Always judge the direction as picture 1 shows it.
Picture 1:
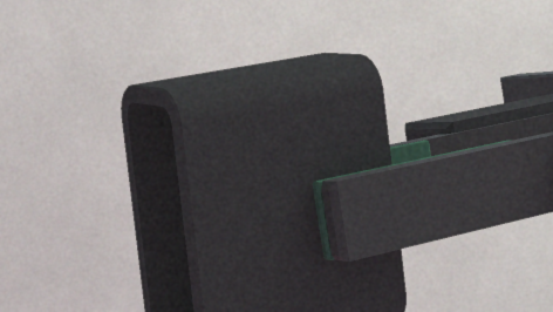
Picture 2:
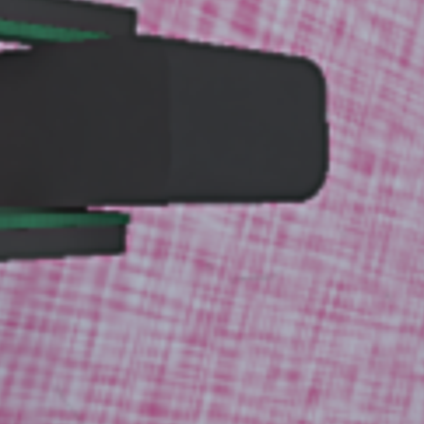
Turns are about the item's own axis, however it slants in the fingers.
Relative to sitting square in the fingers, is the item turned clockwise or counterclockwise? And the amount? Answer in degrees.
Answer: 5 deg clockwise

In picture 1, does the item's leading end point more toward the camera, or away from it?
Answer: toward

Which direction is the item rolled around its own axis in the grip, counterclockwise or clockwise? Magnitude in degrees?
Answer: 5 deg clockwise

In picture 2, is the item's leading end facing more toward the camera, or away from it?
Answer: away
